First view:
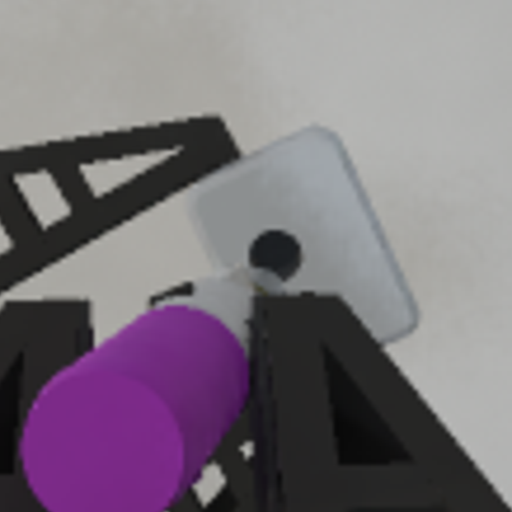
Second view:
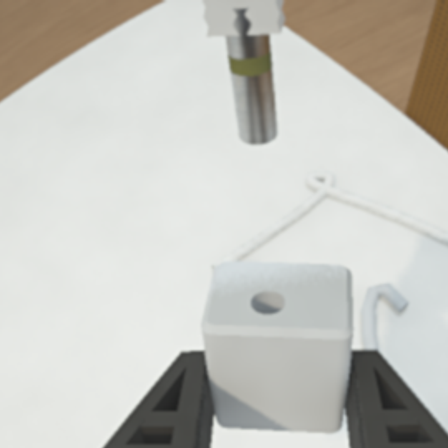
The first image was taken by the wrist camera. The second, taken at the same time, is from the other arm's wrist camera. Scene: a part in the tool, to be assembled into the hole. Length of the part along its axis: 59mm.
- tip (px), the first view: [257, 296]
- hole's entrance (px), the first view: [275, 256]
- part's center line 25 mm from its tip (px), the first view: [211, 343]
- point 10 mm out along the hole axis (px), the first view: [276, 266]
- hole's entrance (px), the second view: [268, 302]
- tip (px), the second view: [258, 135]
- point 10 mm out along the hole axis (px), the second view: [265, 249]
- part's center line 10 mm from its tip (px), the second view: [250, 60]
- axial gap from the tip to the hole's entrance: 28.4 mm
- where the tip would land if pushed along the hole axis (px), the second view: [265, 309]
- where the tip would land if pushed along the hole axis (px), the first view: [259, 262]
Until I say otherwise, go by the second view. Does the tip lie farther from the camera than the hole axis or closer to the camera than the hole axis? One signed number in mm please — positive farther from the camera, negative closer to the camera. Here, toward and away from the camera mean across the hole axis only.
-1.6
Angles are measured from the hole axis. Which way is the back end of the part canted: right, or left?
It's canted left.
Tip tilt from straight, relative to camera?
6° away from the camera.
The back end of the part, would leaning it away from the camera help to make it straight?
Yes
